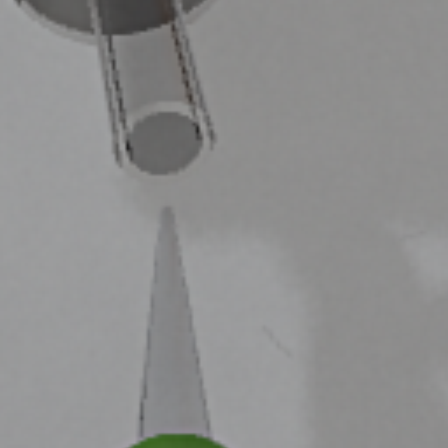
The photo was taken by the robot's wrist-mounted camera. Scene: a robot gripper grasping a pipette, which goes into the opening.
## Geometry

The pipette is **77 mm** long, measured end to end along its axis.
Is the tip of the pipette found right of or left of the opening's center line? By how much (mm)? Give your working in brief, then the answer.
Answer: Tip at (166, 212), opening at (164, 143)
Gap along the axis ≈ 11.3 mm
Pushed straight in, it lands at (153, 144)
Its miss has a component of 11.1 px left
Scale that way ≈ 9.71 px/mm
Offset = 11.1 / 9.71 = 1.1 mm
So: 1.1 mm left

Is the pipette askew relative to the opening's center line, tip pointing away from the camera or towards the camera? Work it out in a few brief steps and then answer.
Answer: If it were straight, the pipette would be seen about 38° from end-on
It's seen about 31° from end-on
Its tail end leans 38 - 31 = 7° towards the camera, so its tip points away from the camera
So: away

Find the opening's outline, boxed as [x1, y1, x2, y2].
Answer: [126, 111, 201, 174]

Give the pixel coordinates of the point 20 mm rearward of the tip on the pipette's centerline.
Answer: (170, 332)

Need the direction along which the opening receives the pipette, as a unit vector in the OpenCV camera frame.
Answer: [-0.14, -0.43, 0.89]

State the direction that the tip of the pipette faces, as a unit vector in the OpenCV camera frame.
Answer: [-0.04, -0.32, 0.95]

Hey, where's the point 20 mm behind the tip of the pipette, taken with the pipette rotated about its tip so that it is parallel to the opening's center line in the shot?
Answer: (195, 353)
